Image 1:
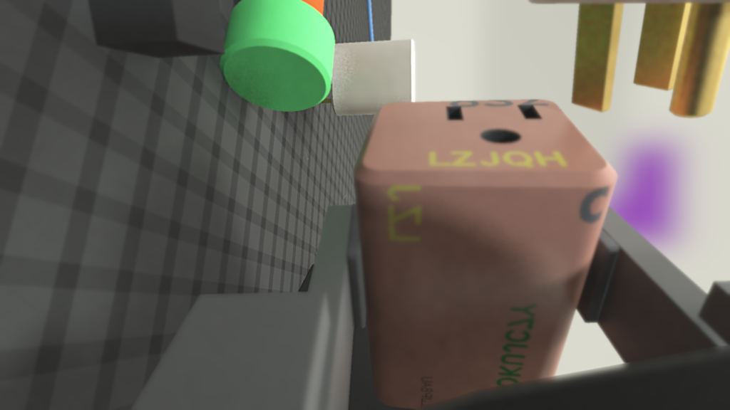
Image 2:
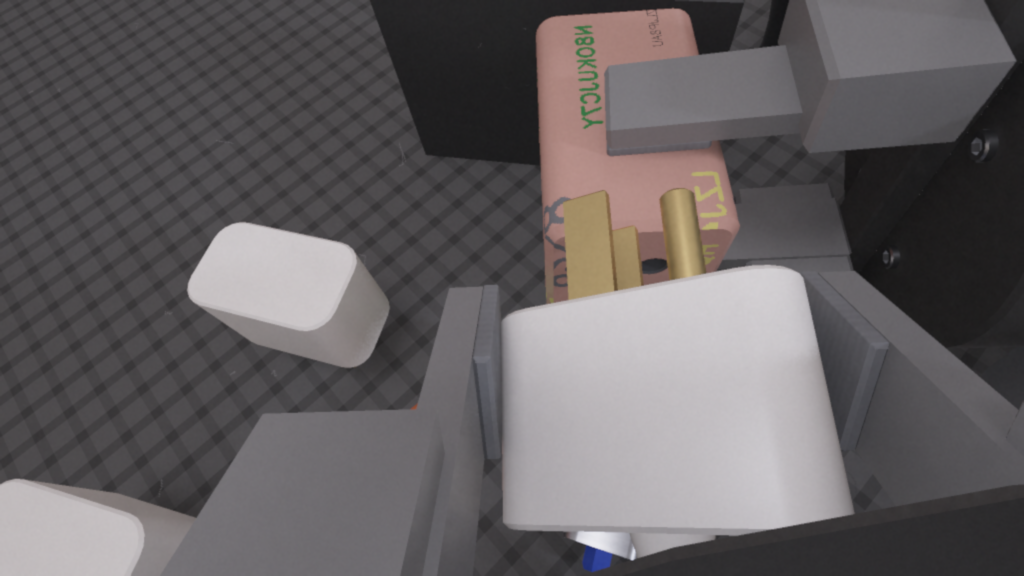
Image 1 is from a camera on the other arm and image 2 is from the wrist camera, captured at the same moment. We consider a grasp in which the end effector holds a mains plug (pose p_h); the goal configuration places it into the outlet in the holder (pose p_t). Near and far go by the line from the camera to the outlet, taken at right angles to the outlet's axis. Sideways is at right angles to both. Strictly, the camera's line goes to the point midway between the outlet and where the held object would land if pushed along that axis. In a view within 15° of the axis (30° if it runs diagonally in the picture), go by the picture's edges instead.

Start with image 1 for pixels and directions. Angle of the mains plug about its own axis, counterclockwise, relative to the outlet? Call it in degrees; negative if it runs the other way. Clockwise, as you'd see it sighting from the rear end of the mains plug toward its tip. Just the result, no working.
26
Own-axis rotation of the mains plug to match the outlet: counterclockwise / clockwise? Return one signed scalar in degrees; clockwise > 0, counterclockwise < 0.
26
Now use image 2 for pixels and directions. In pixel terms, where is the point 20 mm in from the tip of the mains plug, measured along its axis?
[650, 339]
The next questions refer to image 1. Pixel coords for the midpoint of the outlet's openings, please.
[495, 122]
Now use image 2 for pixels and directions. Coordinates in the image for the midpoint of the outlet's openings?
[620, 267]
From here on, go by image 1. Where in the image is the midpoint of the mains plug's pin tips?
[650, 104]
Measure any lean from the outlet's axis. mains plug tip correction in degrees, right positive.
-7
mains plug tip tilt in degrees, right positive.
7
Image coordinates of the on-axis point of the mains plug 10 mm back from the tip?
[663, 35]
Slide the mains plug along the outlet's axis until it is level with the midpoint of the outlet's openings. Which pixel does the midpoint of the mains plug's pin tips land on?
[645, 119]
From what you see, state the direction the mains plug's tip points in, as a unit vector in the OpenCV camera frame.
[0.19, 0.84, 0.50]
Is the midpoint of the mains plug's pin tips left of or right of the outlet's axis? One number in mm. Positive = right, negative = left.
21.4
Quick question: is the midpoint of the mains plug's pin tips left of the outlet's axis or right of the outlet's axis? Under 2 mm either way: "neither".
right
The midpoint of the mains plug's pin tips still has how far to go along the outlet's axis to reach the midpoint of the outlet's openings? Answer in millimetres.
2.4 mm
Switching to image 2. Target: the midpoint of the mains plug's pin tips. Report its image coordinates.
[635, 205]
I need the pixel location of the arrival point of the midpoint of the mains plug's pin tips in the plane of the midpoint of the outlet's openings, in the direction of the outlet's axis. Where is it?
[633, 191]
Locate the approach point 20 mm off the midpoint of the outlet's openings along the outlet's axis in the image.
[632, 371]
